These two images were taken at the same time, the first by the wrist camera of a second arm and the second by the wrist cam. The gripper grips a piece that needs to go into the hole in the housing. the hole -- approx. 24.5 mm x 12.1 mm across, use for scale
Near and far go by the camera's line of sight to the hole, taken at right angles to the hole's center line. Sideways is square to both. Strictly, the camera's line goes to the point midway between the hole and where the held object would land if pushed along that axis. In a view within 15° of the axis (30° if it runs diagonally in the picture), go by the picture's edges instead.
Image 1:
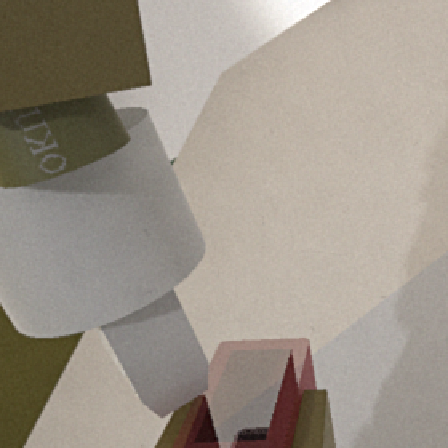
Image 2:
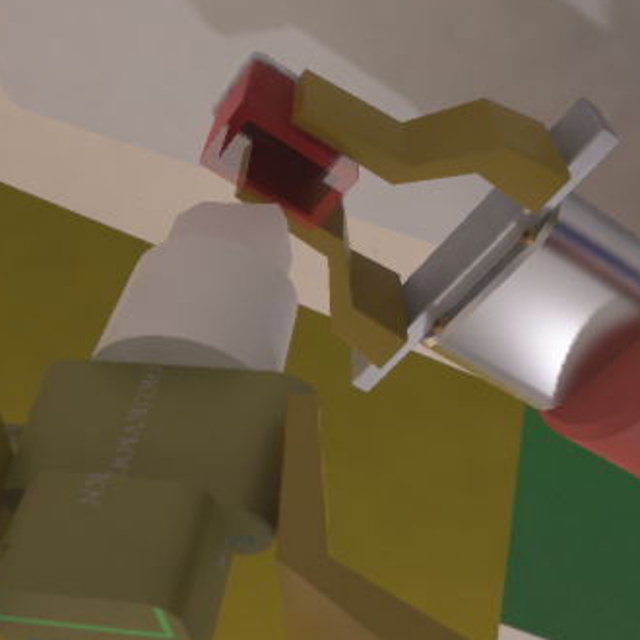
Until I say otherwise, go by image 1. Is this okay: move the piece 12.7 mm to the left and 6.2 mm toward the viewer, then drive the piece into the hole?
Not yet. That move goes the wrong way. Tilt the piece's back end 10° to the right and 5° toward the viewer, pivoting on its tip. Twist it 39° clockwise, as seen from its back end. Shift the piece 12.7 mm to the right and 6.2 mm toward the viewer. Then slide it straight in.
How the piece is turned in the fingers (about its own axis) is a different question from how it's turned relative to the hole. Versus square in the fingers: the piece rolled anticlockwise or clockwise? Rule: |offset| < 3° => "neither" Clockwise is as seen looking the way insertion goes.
neither
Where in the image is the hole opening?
(246, 391)
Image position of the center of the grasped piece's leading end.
(169, 383)
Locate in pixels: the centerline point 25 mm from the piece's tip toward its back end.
(109, 269)
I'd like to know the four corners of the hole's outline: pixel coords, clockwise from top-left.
(231, 350), (291, 348), (265, 440), (193, 442)
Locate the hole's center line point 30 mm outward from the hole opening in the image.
(216, 249)
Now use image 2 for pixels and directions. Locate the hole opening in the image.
(279, 169)
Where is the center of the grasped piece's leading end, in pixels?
(242, 217)
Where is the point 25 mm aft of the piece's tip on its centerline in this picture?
(213, 299)
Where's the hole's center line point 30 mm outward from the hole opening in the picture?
(265, 247)
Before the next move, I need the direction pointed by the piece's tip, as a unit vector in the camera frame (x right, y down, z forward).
[0.12, -0.59, 0.80]
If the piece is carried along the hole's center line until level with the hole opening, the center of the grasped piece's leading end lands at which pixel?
(243, 212)
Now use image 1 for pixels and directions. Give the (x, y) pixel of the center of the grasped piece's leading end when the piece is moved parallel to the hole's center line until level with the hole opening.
(171, 393)
